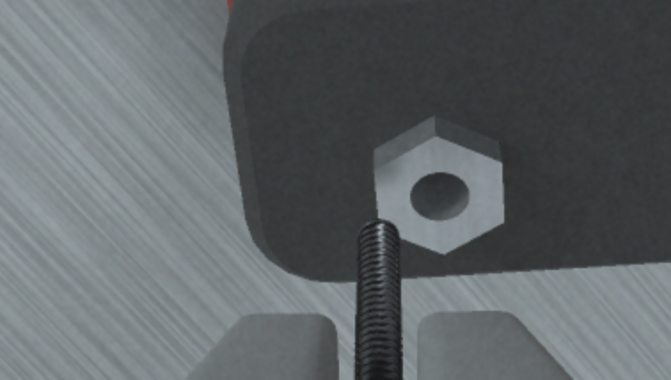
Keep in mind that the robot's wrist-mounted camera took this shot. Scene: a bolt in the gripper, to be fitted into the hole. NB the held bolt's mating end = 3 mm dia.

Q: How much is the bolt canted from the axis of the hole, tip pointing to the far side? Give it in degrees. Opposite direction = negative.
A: 0
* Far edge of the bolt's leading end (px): x=379, y=251
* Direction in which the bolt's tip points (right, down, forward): [0.00, -0.45, 0.90]
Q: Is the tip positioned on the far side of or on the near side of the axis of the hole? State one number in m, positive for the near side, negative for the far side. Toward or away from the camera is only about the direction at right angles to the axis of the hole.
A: -0.0001
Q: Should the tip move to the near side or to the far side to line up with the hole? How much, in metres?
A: 0.0001 m to the near side
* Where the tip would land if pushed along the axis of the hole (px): x=378, y=199
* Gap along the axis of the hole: 0.0039 m
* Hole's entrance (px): x=439, y=196
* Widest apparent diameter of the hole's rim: 60 px
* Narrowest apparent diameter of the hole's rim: 48 px
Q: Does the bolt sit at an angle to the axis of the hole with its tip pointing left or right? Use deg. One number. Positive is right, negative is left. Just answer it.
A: 0
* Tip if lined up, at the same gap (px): x=442, y=231
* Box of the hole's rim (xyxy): [409, 172, 469, 220]
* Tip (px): x=378, y=234
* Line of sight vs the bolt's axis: 39 deg
